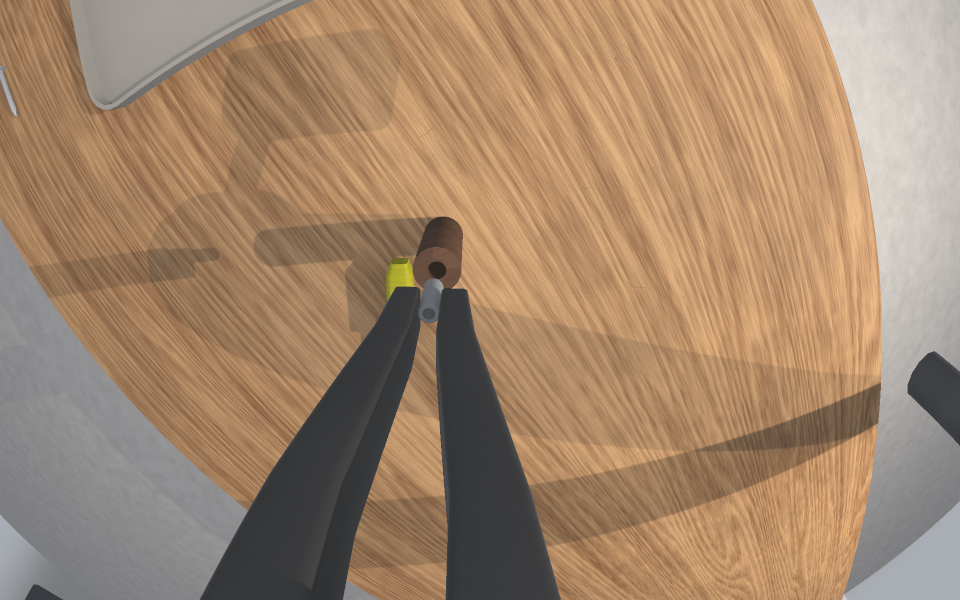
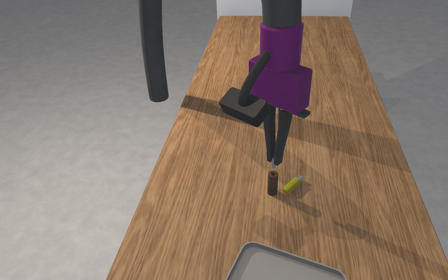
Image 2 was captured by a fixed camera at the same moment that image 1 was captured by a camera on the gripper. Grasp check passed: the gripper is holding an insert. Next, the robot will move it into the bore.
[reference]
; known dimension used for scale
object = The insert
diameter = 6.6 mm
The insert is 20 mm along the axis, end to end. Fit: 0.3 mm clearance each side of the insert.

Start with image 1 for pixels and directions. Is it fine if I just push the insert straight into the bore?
Yes. It's lined up and straight, so slide it straight in.
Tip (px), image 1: (433, 287)
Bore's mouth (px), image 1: (436, 270)
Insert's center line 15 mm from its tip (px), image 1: (430, 306)
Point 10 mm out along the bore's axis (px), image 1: (434, 280)
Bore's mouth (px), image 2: (273, 174)
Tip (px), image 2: (273, 167)
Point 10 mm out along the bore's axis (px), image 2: (273, 169)
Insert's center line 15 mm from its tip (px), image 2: (273, 160)
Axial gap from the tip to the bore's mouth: 16 mm
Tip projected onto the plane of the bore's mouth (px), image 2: (273, 174)
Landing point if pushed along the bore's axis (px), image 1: (436, 269)
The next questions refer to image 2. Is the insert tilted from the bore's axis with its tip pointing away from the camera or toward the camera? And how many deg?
0 degrees
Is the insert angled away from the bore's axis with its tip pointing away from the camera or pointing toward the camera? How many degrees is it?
0 degrees
